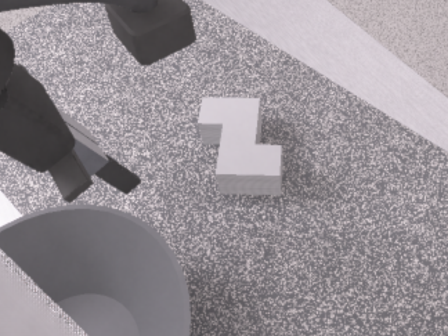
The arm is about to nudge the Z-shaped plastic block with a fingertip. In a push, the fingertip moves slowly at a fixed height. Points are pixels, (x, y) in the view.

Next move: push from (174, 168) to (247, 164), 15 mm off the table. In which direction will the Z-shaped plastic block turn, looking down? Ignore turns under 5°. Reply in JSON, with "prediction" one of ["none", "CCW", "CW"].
{"prediction": "CCW"}
